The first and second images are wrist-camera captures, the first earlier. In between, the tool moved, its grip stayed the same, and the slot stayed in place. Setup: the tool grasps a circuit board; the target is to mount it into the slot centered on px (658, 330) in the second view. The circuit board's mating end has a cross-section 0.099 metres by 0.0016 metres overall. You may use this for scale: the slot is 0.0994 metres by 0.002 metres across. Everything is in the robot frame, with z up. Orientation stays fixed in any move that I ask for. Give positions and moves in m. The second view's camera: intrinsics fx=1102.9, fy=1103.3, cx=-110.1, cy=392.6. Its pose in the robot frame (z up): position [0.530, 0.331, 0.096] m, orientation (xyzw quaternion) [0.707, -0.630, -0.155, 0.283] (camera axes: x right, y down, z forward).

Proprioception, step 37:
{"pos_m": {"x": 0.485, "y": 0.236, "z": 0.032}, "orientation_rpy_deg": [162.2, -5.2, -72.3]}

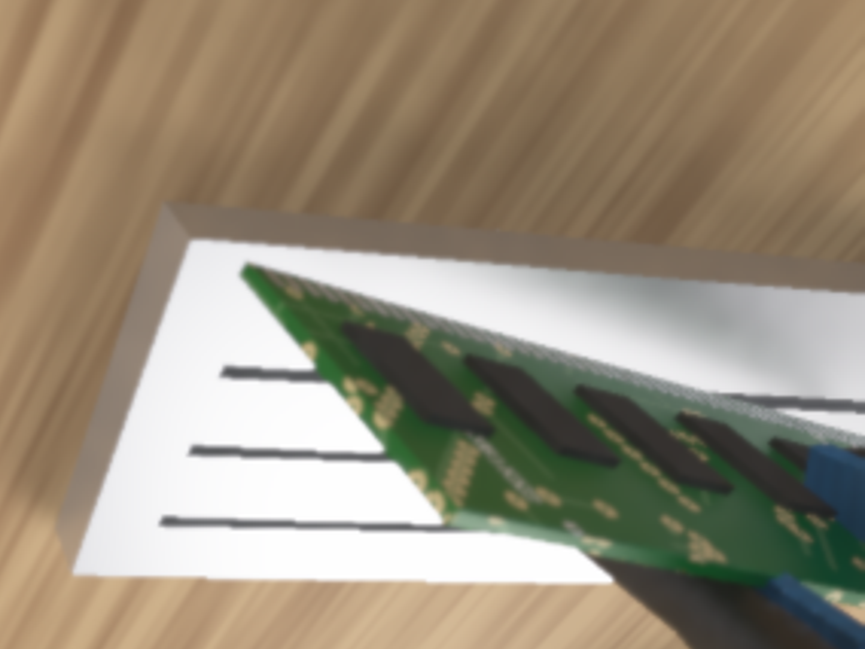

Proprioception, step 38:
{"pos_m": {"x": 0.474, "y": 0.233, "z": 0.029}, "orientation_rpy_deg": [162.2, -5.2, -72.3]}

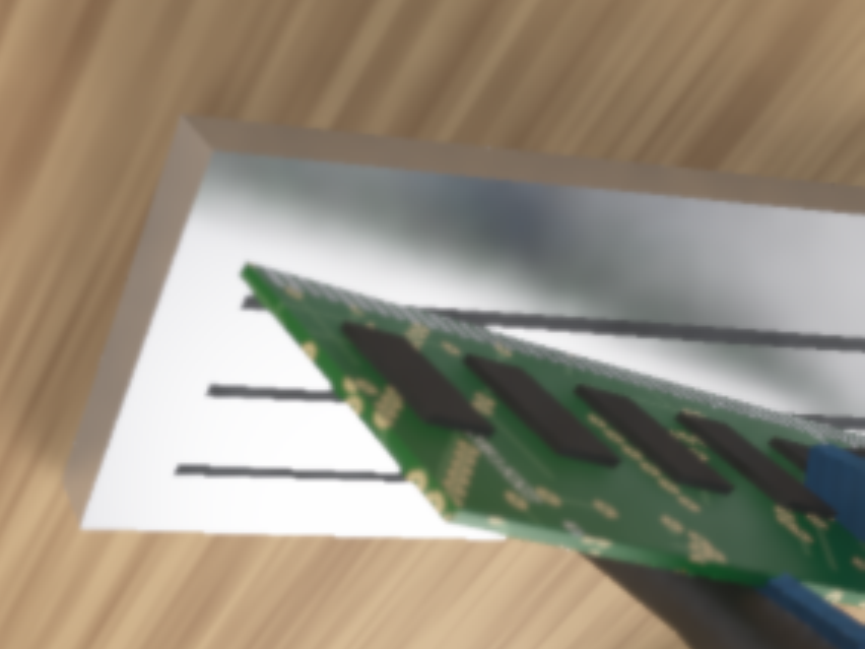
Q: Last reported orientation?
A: [162.2, -5.2, -72.3]
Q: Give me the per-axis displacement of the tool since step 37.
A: {"x": -0.011, "y": -0.003, "z": -0.003}
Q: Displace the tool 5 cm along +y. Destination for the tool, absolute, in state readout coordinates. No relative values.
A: {"x": 0.474, "y": 0.283, "z": 0.029}
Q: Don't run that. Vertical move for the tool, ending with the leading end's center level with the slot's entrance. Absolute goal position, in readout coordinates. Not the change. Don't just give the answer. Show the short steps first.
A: Now at {"x": 0.474, "y": 0.233, "z": 0.029}
Move by {"x": 0.000, "y": 0.000, "z": -0.004}
x: 0.474 + 0.000 = 0.474
y: 0.233 + 0.000 = 0.233
z: 0.029 - 0.004 = 0.025
Final answer: {"x": 0.474, "y": 0.233, "z": 0.025}
